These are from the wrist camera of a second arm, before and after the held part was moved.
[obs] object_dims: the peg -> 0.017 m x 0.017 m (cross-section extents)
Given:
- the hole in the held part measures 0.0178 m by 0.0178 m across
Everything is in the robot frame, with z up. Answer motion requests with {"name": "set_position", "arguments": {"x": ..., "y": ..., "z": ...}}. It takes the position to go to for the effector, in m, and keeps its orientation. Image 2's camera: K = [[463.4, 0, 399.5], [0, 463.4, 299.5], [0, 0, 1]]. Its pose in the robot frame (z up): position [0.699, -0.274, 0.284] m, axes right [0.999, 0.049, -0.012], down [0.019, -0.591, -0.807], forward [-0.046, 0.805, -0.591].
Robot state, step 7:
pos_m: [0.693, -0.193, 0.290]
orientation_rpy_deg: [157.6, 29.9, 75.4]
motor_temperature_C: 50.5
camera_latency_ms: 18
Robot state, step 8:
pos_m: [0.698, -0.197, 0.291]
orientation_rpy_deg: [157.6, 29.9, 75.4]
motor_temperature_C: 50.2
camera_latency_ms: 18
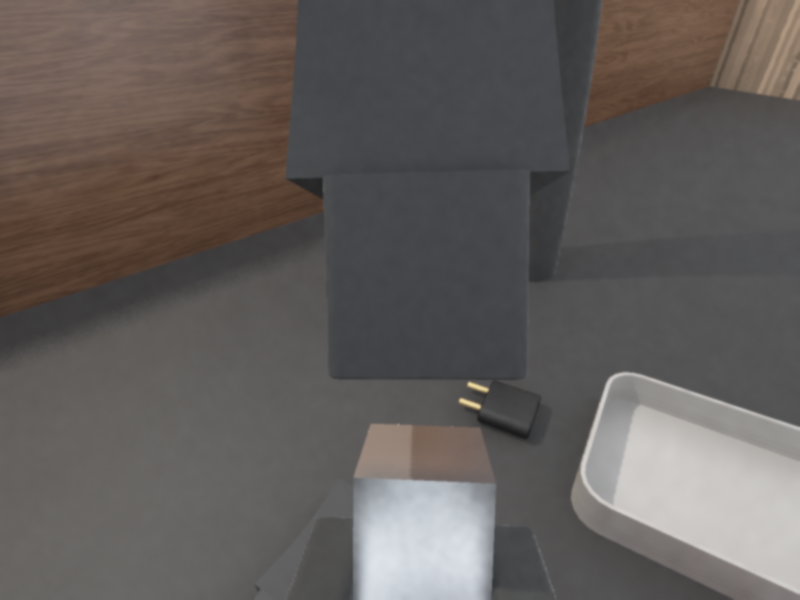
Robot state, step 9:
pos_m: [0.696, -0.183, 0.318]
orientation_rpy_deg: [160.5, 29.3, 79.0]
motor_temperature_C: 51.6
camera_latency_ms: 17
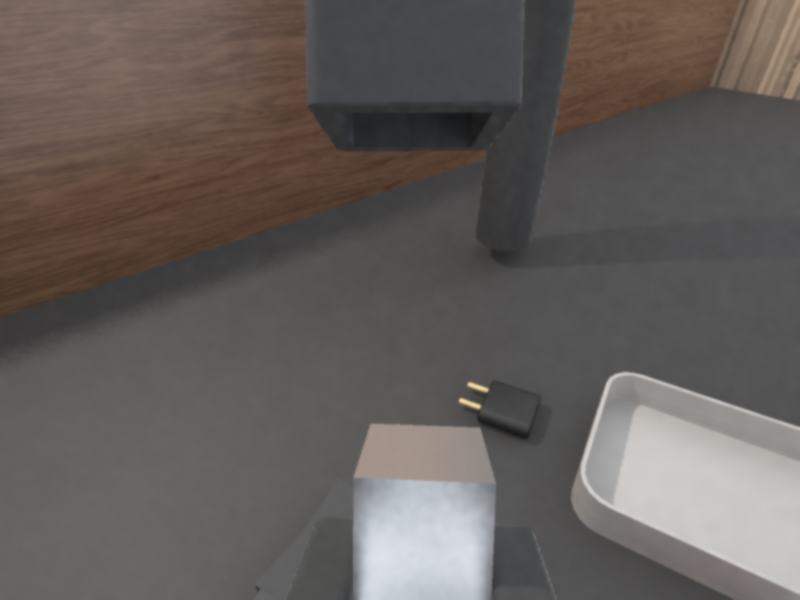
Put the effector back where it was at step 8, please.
{"name": "set_position", "arguments": {"x": 0.698, "y": -0.197, "z": 0.291}}
